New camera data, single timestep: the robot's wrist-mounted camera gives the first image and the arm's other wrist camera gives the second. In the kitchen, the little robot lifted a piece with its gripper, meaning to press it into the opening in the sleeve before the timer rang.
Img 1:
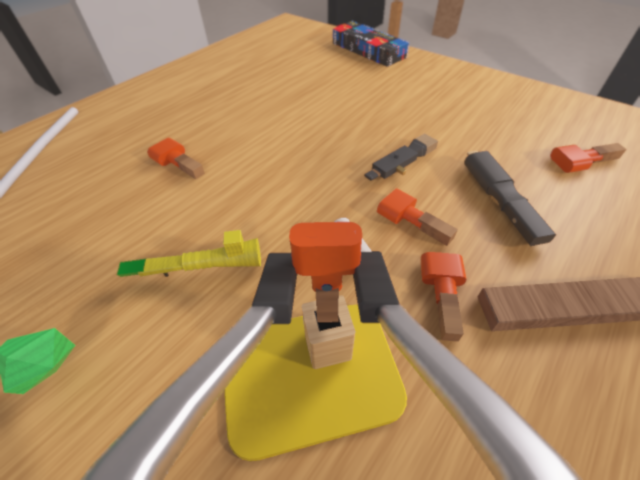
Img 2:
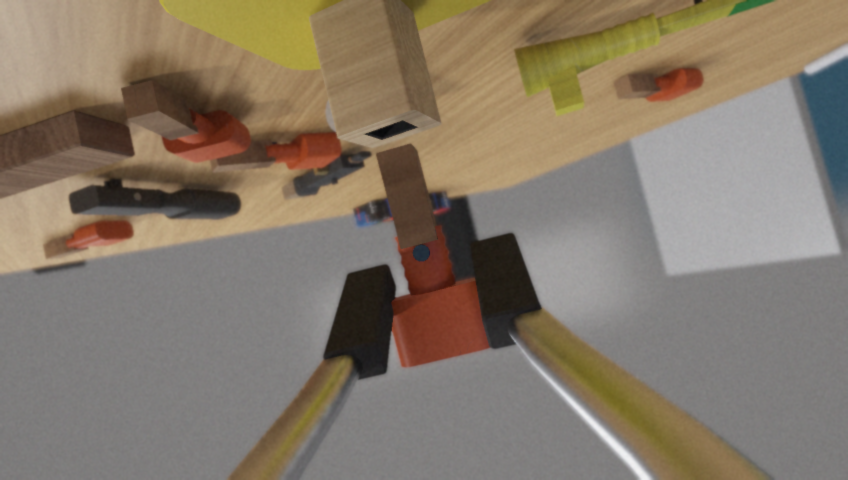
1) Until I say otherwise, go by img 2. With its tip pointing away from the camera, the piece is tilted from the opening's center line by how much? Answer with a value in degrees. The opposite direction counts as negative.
-2
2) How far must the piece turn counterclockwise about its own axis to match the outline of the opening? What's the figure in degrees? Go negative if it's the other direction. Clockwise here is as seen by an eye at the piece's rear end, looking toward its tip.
13
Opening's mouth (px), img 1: (327, 318)
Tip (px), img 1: (327, 313)
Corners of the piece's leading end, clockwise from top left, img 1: (317, 304), (337, 304), (337, 321), (317, 321)
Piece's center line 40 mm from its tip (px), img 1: (326, 249)
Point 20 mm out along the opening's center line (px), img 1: (327, 293)
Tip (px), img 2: (396, 150)
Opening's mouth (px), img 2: (391, 130)
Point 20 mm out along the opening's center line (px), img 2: (412, 215)
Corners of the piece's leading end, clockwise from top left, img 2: (376, 152), (411, 143), (415, 148), (383, 157)
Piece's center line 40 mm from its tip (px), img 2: (441, 321)
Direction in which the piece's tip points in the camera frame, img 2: [-0.25, -0.97, 0.02]
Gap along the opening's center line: 4.7 mm
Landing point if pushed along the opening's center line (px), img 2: (391, 130)
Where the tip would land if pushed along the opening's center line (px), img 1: (327, 318)
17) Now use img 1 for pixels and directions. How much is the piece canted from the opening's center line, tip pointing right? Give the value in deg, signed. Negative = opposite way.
1
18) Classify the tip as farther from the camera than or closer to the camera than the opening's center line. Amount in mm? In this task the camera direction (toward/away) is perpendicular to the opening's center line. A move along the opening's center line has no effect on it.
0.0 mm
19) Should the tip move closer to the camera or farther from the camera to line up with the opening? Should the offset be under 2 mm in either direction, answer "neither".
neither
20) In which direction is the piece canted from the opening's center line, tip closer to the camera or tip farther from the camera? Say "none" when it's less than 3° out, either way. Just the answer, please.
none
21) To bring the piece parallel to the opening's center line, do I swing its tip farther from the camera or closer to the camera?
Farther
